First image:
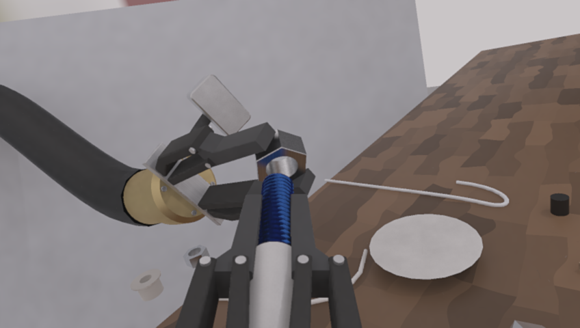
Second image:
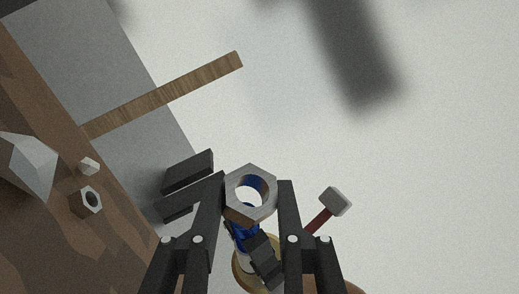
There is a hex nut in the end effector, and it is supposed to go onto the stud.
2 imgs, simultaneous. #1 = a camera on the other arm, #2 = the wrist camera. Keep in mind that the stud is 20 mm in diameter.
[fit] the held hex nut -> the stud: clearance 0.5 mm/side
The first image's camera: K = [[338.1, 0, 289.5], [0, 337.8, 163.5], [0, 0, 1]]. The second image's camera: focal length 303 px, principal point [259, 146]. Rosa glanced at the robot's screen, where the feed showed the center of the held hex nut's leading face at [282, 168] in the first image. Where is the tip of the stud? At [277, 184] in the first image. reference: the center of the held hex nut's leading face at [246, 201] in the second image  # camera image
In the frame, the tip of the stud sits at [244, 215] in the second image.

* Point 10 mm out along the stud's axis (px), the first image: [278, 175]
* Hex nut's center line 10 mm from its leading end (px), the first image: [279, 157]
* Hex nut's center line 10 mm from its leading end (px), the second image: [249, 194]
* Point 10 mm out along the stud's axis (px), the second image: [243, 209]
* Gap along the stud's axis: 12 mm
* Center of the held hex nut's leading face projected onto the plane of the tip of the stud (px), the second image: [247, 208]
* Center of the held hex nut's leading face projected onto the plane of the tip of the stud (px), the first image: [281, 179]

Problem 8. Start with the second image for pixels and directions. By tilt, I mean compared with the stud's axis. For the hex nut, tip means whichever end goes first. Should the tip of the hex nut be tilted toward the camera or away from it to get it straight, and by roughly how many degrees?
Toward the camera, 4°

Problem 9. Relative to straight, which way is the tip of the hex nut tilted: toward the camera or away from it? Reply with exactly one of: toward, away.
away

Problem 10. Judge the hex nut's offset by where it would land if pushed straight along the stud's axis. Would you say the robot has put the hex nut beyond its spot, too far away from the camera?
Yes

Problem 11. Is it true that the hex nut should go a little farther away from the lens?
No

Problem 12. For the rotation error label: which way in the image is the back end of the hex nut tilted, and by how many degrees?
Right, 16°

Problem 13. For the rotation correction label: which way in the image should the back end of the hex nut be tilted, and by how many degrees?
Left, 16°
